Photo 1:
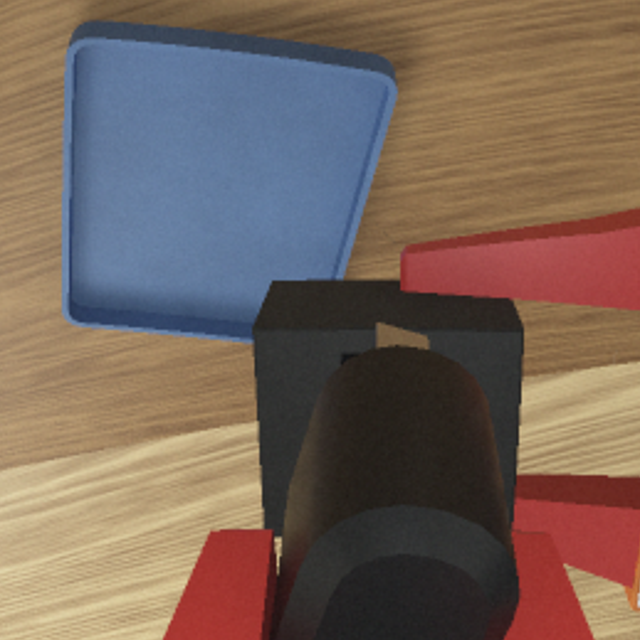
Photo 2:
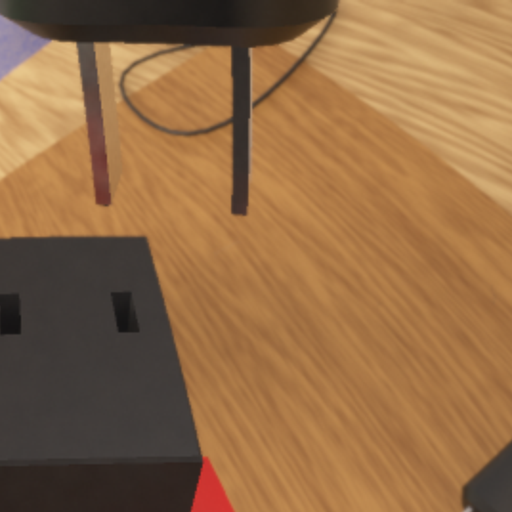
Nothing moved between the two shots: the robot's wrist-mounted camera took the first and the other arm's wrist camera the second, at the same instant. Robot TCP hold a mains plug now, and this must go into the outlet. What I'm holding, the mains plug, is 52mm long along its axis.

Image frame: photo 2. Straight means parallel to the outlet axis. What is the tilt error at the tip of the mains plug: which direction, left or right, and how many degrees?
Right, 7.0°

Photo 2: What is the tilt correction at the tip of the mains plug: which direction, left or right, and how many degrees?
Left, 7.0°

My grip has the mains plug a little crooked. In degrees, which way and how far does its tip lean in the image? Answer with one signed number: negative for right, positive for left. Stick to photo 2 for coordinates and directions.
-7.0°

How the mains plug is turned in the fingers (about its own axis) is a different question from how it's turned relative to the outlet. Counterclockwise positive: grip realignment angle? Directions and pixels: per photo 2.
+17.5°

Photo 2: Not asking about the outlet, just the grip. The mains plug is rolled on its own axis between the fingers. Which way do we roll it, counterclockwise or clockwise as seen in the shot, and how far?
Counterclockwise, 17.5°

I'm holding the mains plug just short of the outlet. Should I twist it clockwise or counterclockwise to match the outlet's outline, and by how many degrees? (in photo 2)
Counterclockwise, 17.5 degrees.

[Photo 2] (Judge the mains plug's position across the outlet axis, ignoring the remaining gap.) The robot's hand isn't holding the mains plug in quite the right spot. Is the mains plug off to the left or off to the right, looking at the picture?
It's off to the right.

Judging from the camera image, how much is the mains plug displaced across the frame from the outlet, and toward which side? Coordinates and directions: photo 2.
10.1 mm toward the right

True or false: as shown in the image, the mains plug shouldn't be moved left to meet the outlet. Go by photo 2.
False

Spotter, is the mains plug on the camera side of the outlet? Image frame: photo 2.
Yes

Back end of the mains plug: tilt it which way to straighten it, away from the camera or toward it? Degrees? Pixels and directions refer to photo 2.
Away from the camera, 2.0°
